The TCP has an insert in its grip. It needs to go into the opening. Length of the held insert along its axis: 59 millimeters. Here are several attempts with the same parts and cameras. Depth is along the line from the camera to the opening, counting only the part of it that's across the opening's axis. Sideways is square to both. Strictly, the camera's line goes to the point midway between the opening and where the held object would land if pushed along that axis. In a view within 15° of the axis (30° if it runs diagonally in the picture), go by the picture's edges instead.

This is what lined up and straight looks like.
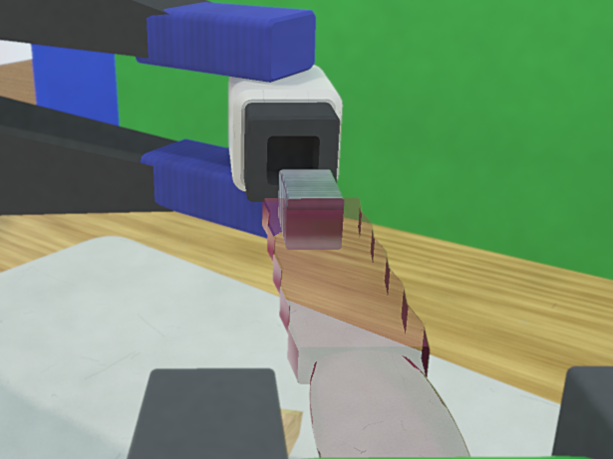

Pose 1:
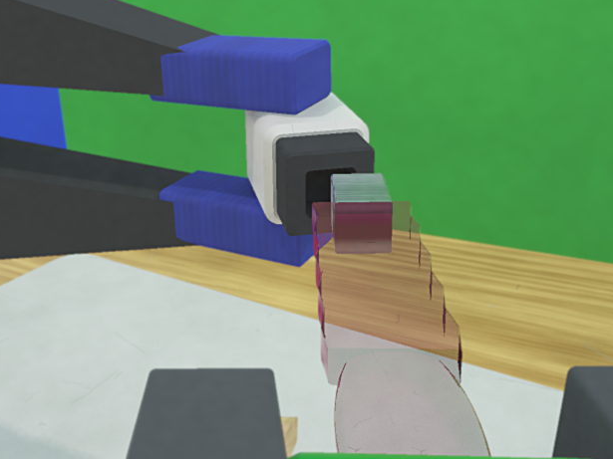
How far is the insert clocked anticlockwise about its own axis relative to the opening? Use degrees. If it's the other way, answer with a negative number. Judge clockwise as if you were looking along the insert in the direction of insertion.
0
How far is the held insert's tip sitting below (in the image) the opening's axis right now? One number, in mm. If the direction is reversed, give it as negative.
-4
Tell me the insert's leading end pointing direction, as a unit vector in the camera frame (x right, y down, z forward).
[0.11, -0.33, 0.94]
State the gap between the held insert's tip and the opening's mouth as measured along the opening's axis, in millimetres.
11
